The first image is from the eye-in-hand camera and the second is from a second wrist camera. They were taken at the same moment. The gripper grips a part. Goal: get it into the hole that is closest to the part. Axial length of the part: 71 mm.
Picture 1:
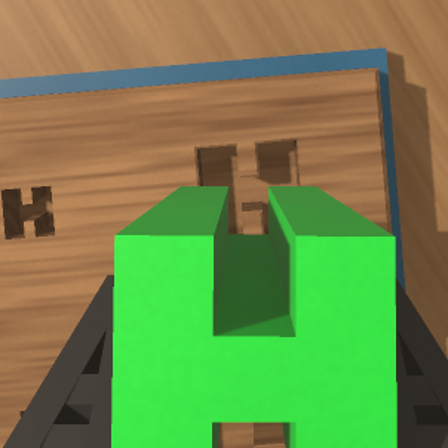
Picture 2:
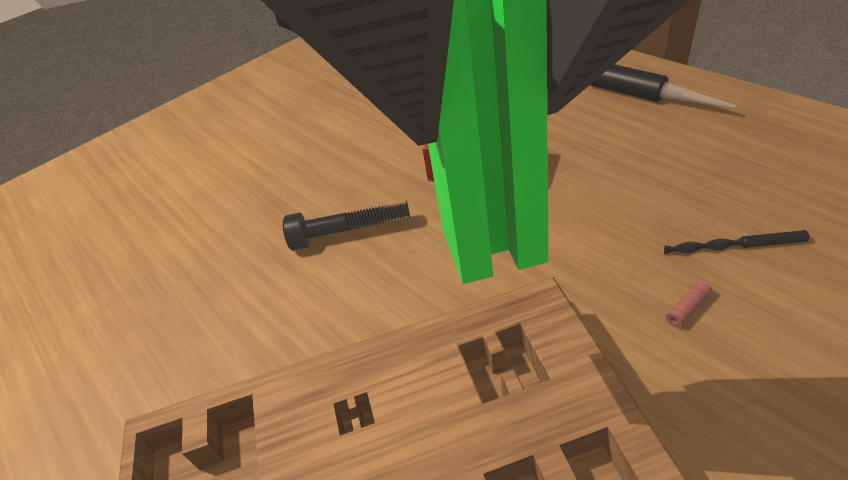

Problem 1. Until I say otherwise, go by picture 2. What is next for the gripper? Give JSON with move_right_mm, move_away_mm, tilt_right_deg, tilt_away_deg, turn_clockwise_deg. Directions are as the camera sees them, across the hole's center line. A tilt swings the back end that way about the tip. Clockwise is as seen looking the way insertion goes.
{"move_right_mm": 0.7, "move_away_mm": 1.1, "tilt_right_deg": 1, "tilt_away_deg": -5, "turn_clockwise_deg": -5}

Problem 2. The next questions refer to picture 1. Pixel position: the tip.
x=248, y=254

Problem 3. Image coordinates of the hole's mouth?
x=250, y=194

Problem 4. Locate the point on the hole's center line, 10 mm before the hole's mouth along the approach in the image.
x=251, y=200

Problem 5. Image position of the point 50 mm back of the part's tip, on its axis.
x=251, y=321

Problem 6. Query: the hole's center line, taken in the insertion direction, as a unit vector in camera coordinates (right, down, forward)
[0.00, -0.01, 1.00]

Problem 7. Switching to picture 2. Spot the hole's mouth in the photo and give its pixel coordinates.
x=502, y=360

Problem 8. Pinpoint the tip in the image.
x=492, y=245

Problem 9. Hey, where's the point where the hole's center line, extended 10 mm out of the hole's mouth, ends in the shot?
x=501, y=344

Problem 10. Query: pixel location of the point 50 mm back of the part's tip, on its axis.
x=476, y=72

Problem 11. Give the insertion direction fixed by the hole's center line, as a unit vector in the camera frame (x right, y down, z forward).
[0.14, 0.70, 0.70]

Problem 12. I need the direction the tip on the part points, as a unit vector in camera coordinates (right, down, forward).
[0.16, 0.76, 0.63]

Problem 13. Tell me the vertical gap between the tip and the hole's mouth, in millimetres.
60.7 mm

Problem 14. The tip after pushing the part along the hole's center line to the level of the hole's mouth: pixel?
x=500, y=363

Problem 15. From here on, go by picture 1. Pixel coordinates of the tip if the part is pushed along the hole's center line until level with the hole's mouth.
x=246, y=198

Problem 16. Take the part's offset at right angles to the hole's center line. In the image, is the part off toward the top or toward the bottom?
Bottom

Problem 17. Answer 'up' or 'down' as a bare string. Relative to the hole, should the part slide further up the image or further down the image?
up
